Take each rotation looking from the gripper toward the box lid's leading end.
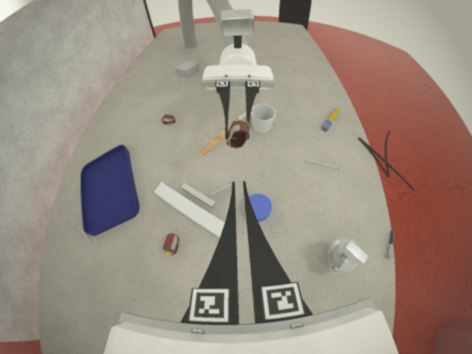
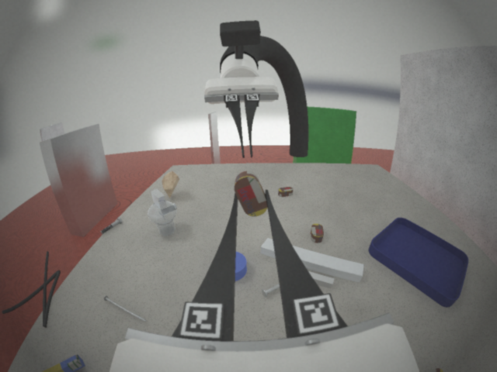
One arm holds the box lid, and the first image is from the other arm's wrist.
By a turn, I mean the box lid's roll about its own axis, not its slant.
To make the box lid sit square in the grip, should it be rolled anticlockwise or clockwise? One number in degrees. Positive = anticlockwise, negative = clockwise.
-19

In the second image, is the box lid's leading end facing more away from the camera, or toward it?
away

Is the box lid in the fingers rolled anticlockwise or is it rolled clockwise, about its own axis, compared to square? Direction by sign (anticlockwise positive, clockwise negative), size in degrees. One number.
19

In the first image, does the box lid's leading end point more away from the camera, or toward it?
toward
